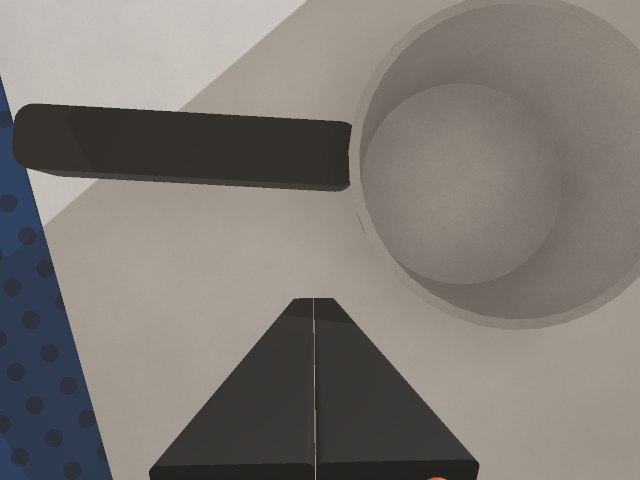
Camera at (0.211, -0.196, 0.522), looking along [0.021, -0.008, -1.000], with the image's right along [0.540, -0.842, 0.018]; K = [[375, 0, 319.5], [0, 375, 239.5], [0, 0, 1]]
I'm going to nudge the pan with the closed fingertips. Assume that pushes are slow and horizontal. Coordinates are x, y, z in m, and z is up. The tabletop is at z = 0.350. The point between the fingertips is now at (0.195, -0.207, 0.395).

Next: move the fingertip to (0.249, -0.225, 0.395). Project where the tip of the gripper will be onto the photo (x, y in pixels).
(441, 197)

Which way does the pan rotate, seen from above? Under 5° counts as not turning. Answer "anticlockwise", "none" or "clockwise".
none
